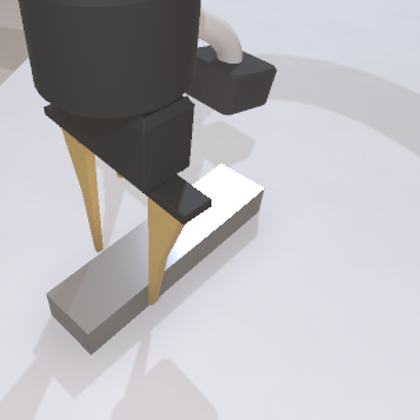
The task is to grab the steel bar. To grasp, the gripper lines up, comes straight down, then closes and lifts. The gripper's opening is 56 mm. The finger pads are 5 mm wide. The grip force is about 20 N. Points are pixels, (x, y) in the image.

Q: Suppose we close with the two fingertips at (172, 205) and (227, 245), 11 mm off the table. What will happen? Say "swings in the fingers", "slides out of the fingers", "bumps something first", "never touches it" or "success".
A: swings in the fingers
